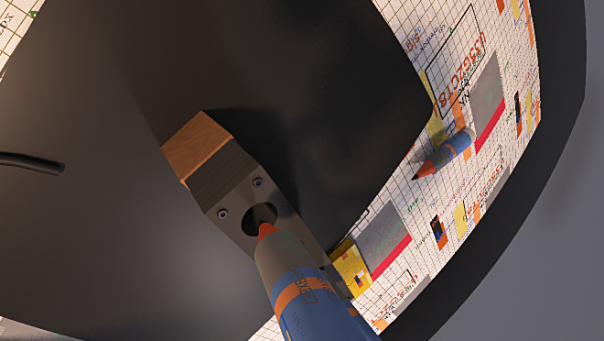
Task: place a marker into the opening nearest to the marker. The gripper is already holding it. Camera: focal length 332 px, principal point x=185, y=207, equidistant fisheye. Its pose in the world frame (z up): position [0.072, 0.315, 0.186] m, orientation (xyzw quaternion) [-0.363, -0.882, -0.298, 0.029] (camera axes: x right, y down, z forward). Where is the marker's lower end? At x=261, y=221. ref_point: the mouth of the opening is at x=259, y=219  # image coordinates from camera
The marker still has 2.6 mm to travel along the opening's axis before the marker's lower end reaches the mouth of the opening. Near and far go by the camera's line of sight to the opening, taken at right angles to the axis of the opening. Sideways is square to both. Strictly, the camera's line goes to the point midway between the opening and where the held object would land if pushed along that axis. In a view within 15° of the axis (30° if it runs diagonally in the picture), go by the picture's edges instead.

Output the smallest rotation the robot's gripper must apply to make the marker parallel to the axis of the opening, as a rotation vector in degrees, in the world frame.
[-19, -4, 0]
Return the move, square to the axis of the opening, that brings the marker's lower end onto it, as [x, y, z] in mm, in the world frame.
[0.0, 0.8, 0.0]
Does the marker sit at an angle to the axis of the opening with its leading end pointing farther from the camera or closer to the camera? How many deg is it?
19° farther
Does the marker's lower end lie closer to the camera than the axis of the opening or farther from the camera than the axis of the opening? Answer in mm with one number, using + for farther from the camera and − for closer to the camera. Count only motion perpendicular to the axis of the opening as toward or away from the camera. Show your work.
Leading end at x=261, y=221, opening at x=259, y=219
Gap along the axis ≈ 2.6 mm
Pushed straight in, it lands at x=258, y=218
Its miss has a component of 1.4 px closer to the camera
Scale that way ≈ 1.62 px/mm
Offset = 1.4 / 1.62 = 0.9 mm
Answer: -0.9
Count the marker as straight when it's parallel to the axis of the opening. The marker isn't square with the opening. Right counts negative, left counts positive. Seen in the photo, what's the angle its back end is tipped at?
4°
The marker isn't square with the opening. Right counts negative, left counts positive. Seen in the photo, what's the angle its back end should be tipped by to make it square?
-4°
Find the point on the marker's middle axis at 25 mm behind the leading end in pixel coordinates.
x=275, y=247
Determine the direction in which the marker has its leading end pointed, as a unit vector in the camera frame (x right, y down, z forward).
[0.00, -0.34, 0.94]
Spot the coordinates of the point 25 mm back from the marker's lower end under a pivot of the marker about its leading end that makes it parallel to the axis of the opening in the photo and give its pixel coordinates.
x=289, y=256
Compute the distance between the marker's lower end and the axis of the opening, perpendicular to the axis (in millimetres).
0.8
